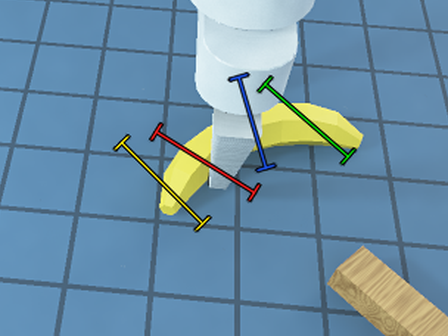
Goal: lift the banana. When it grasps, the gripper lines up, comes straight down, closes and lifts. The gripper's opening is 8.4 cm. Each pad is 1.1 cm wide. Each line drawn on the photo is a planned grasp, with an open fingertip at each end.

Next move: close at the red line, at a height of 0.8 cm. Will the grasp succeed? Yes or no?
Yes
